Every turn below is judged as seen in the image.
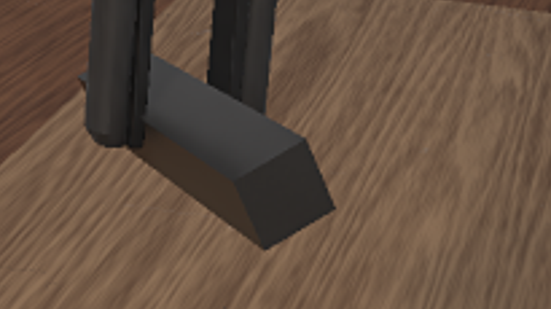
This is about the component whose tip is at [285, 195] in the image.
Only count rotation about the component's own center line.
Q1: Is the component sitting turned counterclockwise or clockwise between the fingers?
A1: Counterclockwise
